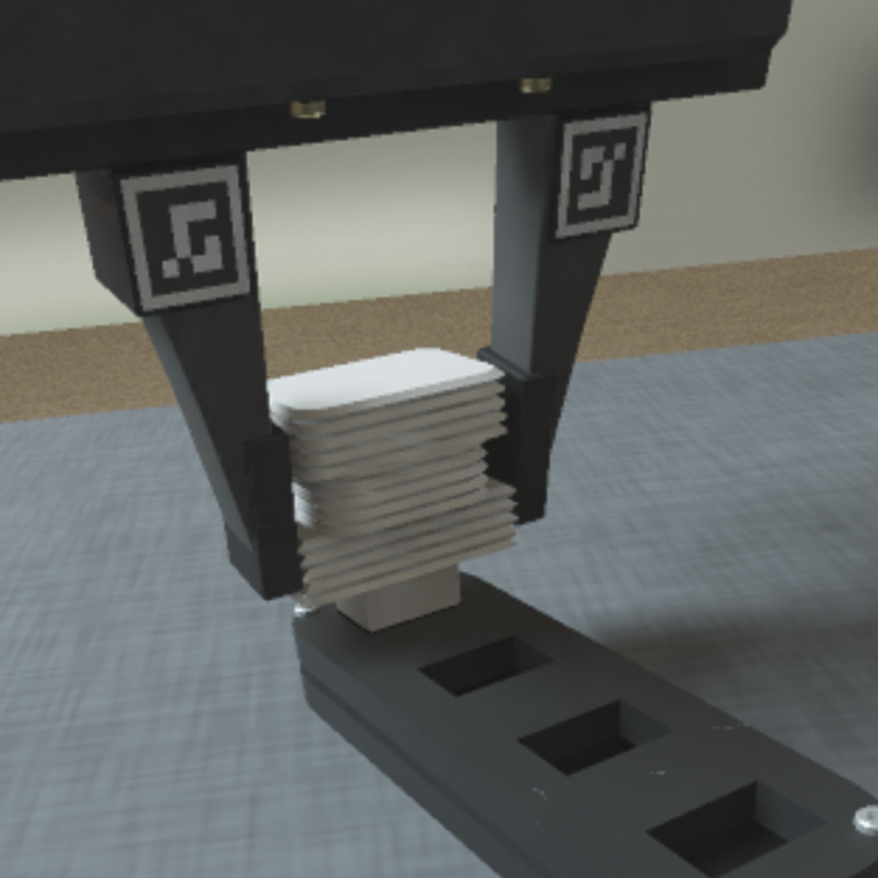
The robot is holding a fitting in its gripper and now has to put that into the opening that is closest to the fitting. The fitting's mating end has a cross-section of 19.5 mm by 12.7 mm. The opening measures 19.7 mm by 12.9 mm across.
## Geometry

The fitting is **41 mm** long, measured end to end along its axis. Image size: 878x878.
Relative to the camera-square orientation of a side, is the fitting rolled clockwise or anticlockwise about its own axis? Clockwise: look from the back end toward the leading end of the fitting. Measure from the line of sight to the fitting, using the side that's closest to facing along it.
Anticlockwise
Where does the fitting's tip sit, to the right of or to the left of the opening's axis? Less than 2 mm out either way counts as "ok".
ok
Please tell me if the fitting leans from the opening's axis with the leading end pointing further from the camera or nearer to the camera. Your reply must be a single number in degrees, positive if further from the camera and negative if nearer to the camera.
0
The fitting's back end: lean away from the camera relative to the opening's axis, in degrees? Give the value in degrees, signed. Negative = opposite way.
0
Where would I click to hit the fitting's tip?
(399, 607)
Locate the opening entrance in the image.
(399, 608)
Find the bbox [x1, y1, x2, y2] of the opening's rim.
[337, 584, 462, 635]
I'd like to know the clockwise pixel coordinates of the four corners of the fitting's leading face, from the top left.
(340, 610), (425, 584), (458, 603), (370, 632)
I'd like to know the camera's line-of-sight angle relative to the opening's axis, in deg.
67
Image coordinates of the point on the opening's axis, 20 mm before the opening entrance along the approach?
(387, 503)
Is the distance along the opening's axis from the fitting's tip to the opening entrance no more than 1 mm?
Yes
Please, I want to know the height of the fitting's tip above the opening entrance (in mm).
0.3
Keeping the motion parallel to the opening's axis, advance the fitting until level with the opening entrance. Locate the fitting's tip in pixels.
(399, 608)
